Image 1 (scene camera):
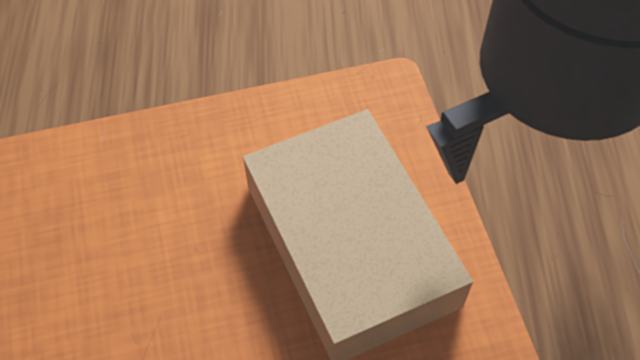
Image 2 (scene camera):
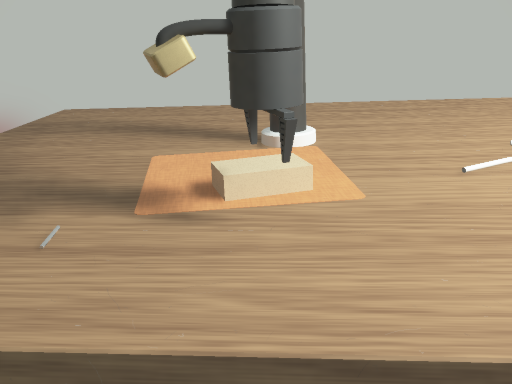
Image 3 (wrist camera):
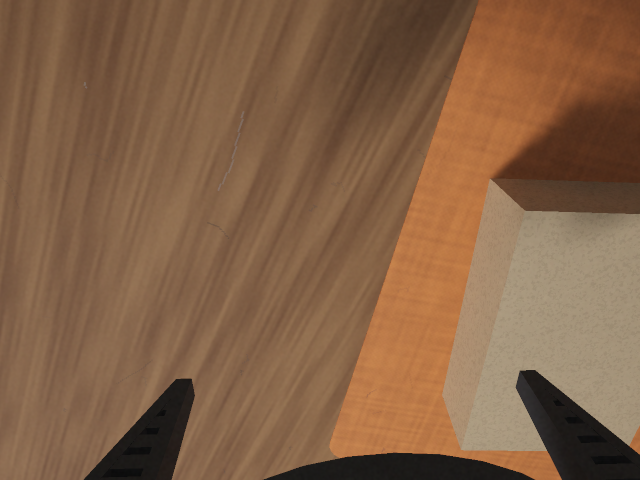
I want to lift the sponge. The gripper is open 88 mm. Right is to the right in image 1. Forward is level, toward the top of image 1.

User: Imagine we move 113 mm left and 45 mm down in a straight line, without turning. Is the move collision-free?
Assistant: No.
